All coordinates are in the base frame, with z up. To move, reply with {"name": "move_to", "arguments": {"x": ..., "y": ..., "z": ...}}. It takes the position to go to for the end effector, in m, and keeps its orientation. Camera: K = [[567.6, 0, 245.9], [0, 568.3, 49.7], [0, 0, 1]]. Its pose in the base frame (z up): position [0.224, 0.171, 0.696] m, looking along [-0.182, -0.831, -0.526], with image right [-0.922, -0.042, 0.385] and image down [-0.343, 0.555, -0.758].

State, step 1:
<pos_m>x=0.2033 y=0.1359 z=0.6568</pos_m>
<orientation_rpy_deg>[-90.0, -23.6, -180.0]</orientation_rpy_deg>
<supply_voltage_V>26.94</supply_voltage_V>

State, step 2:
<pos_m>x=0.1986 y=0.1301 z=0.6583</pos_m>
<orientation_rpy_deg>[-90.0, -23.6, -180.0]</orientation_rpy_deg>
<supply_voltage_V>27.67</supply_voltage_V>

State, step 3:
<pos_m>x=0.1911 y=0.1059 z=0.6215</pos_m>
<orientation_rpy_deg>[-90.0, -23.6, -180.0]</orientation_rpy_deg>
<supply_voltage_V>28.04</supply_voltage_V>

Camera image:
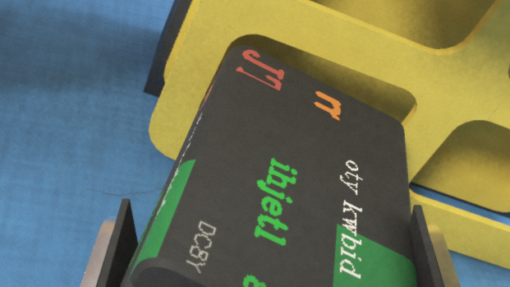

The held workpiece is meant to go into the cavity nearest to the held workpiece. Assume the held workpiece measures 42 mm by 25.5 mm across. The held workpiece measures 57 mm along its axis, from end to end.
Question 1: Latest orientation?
[-90.0, -23.6, -180.0]
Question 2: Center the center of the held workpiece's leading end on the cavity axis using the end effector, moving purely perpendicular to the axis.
{"name": "move_to", "arguments": {"x": 0.1888, "y": 0.1059, "z": 0.6215}}
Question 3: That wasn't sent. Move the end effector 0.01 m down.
{"name": "move_to", "arguments": {"x": 0.1911, "y": 0.1059, "z": 0.6115}}
